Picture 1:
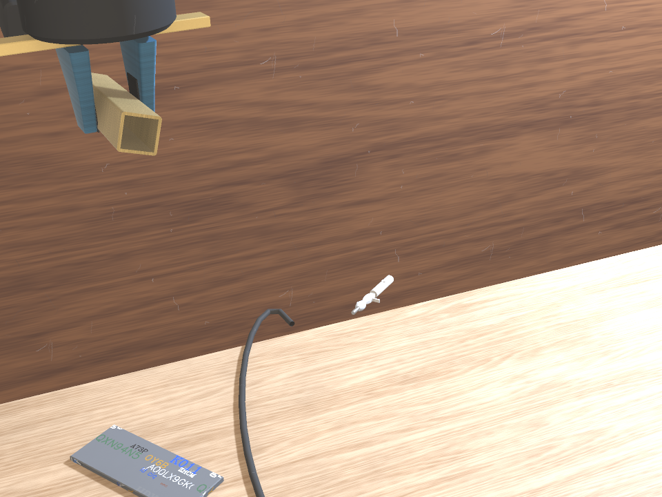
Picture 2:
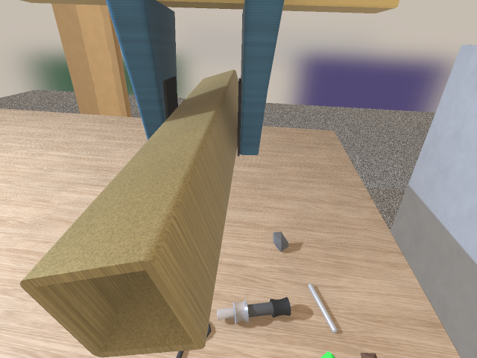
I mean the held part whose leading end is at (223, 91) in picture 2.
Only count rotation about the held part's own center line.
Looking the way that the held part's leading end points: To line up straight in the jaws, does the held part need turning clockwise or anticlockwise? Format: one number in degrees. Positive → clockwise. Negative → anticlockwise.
17
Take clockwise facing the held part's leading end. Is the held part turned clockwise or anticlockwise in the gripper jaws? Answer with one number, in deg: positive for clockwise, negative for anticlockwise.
17
